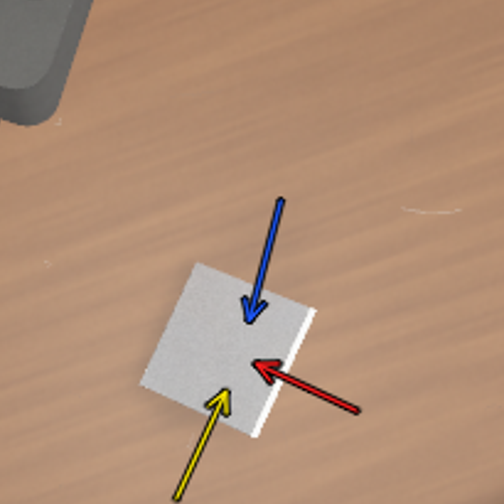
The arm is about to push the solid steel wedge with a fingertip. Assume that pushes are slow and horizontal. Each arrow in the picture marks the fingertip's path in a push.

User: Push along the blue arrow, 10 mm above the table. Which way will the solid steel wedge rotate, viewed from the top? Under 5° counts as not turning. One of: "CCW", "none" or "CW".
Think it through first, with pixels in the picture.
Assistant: The push goes from [280, 200] to [249, 320].
In the picture, it goes mostly down.
The center of mass is at [239, 355].
The push's line passes through the center of mass.
Pushing down, through the center of mass, slides it with almost no turn.
Answer: none
